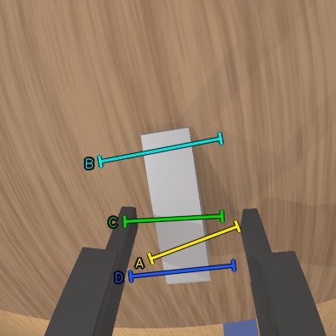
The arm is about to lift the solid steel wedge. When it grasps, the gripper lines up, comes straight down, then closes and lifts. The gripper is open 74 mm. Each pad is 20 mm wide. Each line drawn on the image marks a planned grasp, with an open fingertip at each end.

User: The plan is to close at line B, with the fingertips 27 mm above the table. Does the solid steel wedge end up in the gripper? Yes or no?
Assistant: No
